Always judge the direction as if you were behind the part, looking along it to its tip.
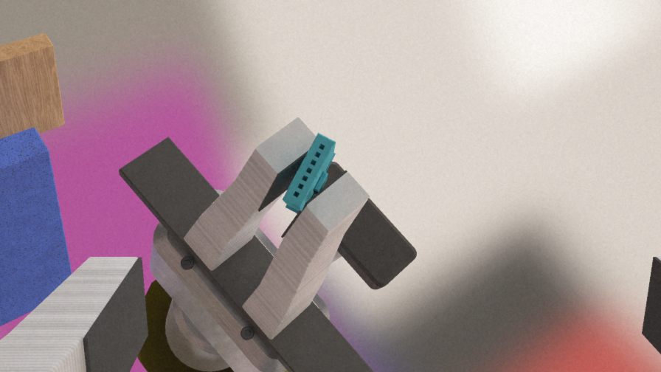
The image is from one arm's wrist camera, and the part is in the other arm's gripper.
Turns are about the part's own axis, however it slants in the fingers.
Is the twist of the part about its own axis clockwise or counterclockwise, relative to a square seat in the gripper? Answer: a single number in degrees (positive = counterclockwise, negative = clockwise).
-20
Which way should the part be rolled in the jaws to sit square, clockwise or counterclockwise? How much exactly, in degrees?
20 degrees counterclockwise
